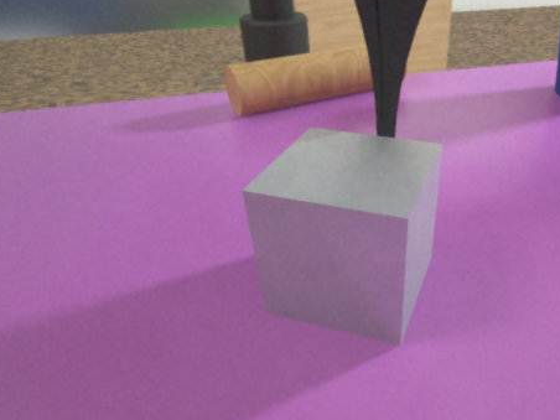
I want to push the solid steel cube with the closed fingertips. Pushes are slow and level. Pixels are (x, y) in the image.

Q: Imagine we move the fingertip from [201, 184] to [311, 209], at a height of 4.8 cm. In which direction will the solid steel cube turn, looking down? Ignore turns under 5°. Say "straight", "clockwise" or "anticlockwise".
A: anticlockwise
